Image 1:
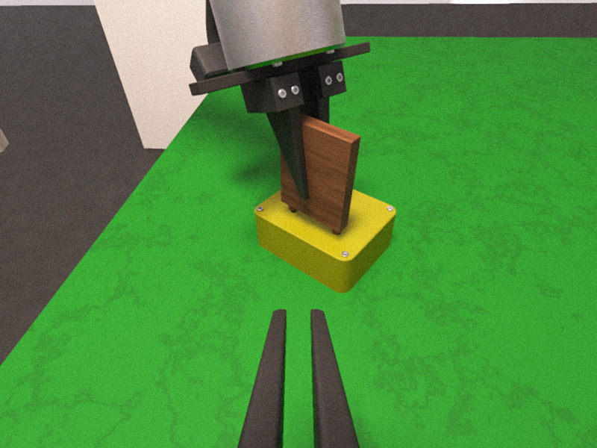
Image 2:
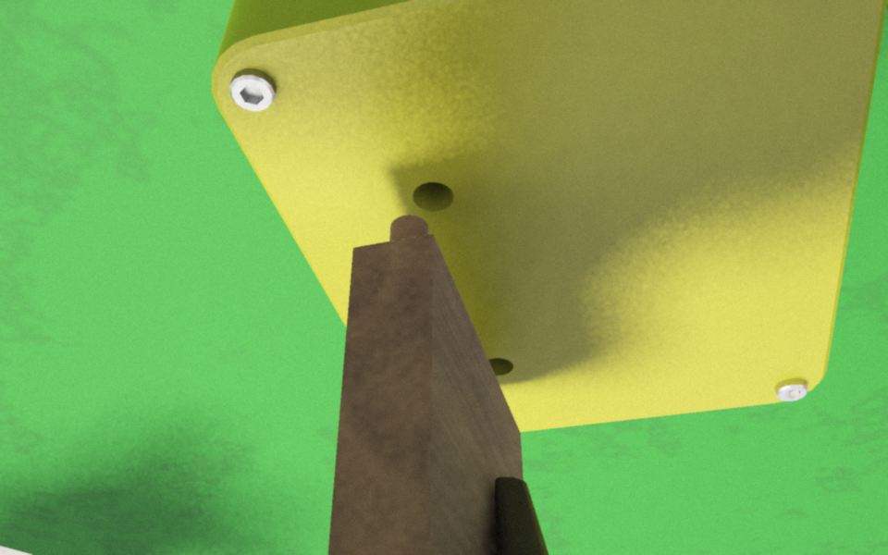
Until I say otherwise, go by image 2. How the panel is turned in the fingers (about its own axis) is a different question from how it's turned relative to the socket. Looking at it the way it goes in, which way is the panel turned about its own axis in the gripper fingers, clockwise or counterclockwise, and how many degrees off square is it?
15° counterclockwise
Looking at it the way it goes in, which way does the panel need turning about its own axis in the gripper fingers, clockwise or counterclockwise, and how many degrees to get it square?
15° clockwise
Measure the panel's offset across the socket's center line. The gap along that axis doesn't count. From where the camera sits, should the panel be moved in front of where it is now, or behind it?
in front
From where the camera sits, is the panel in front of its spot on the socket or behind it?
behind
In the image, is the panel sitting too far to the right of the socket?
No
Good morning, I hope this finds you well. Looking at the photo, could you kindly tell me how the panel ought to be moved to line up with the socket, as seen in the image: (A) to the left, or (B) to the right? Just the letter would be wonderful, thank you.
B
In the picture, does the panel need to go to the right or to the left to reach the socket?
It needs to go to the right.
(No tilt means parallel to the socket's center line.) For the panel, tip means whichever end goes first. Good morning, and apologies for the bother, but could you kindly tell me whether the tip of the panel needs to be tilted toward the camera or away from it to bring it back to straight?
Away
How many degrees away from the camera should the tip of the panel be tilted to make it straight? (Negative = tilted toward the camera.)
3°
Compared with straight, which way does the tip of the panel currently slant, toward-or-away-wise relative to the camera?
Toward the camera
